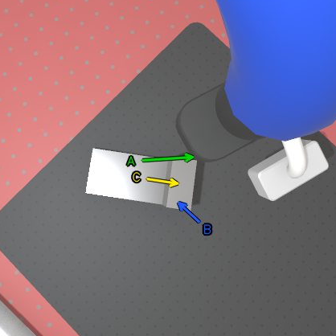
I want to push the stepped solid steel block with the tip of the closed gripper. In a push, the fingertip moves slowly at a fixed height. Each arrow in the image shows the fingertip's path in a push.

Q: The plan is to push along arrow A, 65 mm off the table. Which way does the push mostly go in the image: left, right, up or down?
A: right

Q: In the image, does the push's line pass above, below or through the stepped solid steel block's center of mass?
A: Above it

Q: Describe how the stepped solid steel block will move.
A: It slides, and turns clockwise by about 25° (seen from above).
